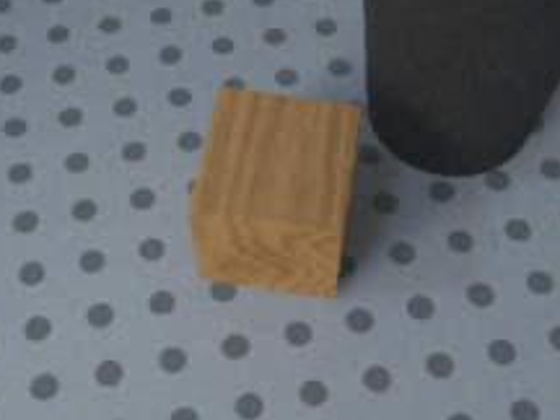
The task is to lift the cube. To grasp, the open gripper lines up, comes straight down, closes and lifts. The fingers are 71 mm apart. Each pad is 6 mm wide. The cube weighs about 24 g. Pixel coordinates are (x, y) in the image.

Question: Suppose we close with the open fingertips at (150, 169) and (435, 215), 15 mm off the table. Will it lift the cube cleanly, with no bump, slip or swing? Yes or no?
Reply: Yes
